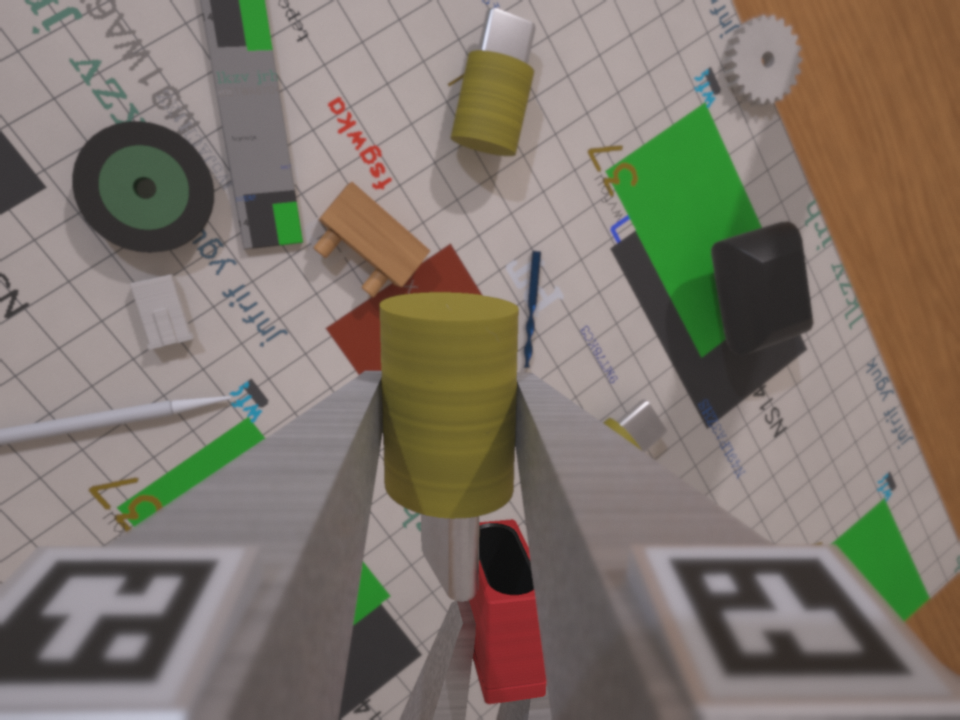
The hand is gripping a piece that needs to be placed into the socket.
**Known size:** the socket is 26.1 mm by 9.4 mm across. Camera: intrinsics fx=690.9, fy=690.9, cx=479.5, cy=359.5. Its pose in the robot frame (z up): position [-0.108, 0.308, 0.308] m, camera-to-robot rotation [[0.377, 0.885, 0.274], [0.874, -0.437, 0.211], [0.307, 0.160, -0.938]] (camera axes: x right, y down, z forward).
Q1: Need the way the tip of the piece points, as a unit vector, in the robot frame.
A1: [0.92, -0.38, -0.09]
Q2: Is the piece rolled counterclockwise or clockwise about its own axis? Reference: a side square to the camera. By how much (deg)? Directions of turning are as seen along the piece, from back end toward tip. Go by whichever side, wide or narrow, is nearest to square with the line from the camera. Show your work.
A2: Across its tip, its midline runs from (434, 574) to (461, 568)
Square to the camera, that would run from (433, 571) to (462, 571)
So it's rolled about 19° counterclockwise
Final answer: 19° counterclockwise
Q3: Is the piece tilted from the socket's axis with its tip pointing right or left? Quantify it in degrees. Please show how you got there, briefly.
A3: Tip at (448, 571)
50 mm back along its center line: (448, 331)
If it were straight, that would be at (449, 334)
The difference has a component of 1.8 px left
At about 5.44 px/mm, that's 1.8 / 5.44 = 0.3 mm
Its back end leans asin(0.3 / 50) = 0° that way
Final answer: 0°
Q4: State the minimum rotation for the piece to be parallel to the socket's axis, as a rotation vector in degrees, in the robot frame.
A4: [1, 2, 0]
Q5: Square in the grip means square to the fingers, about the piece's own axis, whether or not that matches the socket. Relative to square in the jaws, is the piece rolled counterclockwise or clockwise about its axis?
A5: counterclockwise
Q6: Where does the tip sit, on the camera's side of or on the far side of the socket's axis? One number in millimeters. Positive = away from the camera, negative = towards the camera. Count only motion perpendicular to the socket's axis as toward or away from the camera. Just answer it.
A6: -6.9
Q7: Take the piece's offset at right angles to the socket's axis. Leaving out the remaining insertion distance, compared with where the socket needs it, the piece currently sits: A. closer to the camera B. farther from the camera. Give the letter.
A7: A
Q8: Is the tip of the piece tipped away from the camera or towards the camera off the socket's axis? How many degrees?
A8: 3° towards
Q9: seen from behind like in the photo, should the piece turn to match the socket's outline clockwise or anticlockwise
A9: clockwise
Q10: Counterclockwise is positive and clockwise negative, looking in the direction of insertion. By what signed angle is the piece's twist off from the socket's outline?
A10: +10°
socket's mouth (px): (503, 556)
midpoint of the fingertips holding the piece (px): (448, 392)
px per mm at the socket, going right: 4.7
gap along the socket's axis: 0.7 mm
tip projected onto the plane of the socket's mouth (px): (448, 574)
